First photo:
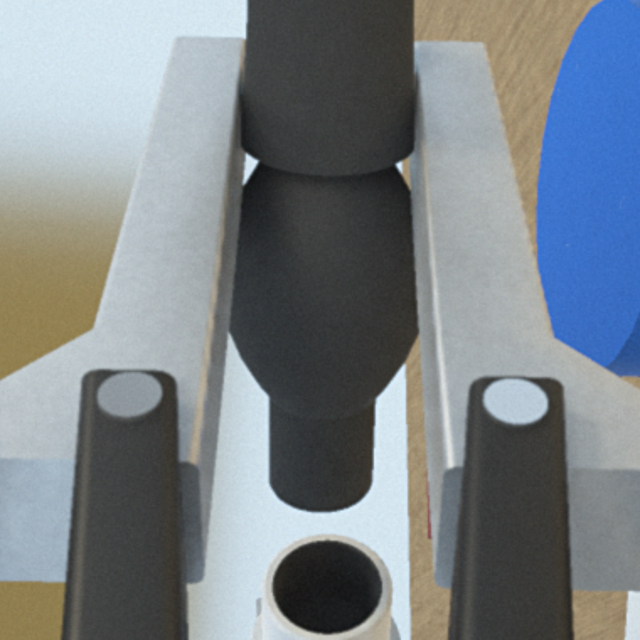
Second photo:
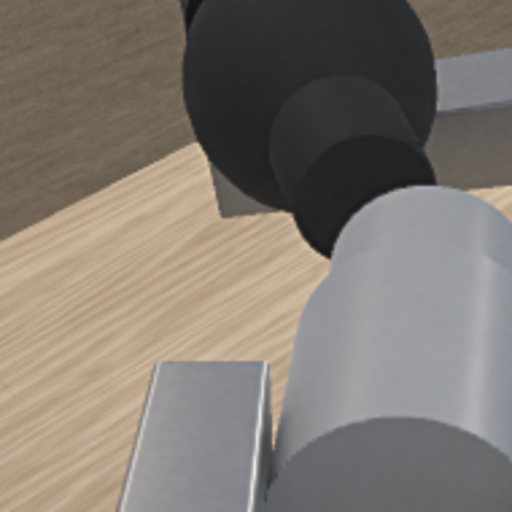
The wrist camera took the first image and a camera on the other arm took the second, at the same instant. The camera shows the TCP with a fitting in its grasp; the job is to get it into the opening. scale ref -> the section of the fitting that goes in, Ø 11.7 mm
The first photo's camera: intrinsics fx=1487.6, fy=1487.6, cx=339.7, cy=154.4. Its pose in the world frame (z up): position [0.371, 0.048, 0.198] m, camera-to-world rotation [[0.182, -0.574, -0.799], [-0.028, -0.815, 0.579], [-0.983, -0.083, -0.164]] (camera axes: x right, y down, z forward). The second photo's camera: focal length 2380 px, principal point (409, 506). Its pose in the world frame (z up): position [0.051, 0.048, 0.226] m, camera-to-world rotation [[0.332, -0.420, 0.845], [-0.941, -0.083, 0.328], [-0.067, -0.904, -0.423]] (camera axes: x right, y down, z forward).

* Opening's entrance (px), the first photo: (327, 586)
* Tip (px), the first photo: (320, 482)
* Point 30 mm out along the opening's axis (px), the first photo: (331, 410)
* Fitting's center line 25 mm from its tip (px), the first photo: (324, 285)
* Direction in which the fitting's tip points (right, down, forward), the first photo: [-0.02, 0.91, 0.40]
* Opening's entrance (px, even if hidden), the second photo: (431, 274)
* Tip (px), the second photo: (366, 201)
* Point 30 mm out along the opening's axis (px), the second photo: (448, 106)
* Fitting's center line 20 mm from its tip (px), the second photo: (321, 107)
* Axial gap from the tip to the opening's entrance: 11.6 mm
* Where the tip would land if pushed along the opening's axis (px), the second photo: (355, 271)
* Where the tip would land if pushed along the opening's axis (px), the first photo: (319, 545)
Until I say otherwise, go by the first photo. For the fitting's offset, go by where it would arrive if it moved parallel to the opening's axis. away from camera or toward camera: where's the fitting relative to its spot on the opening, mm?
away from camera, 5.5 mm
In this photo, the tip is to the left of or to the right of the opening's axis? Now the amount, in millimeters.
1.0 mm left
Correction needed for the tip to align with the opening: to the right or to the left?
Right
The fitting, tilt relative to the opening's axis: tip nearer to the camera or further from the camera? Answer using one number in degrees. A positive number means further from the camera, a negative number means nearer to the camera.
-15
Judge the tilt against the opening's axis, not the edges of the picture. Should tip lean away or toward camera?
away
